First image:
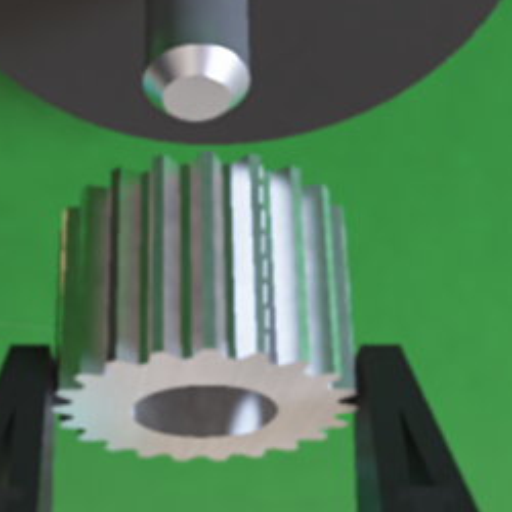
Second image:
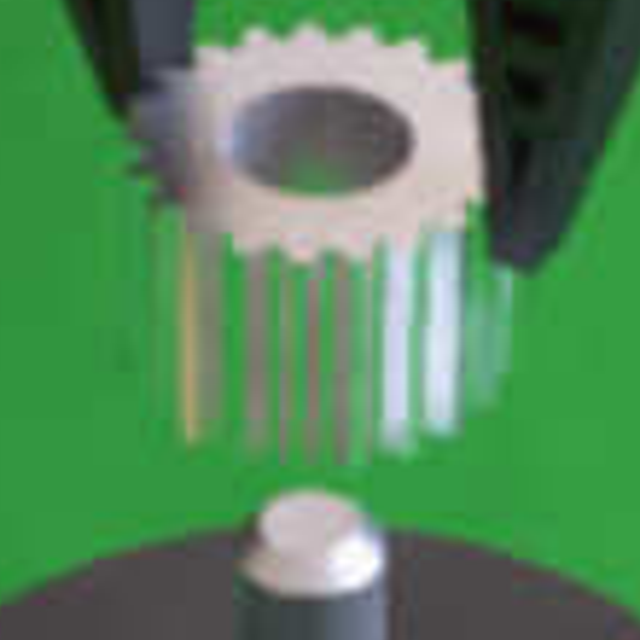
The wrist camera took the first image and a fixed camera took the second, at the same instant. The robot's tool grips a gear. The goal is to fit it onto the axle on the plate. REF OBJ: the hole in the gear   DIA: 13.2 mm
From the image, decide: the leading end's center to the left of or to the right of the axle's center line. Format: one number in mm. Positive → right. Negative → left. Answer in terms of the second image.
0.3

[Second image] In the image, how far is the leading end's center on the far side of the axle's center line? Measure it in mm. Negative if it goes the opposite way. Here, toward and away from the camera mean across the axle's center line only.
-0.2
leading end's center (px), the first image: (201, 237)
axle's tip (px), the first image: (196, 98)
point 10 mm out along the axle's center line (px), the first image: (197, 181)
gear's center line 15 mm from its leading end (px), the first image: (203, 381)
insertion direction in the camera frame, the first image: [0.00, -0.94, 0.34]
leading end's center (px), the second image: (315, 347)
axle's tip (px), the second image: (309, 524)
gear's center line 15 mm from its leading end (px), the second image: (318, 176)
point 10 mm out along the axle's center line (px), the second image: (310, 416)
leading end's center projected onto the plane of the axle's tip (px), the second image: (313, 525)
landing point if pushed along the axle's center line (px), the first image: (199, 98)

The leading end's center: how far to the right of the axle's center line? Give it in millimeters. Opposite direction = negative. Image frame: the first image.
0.3
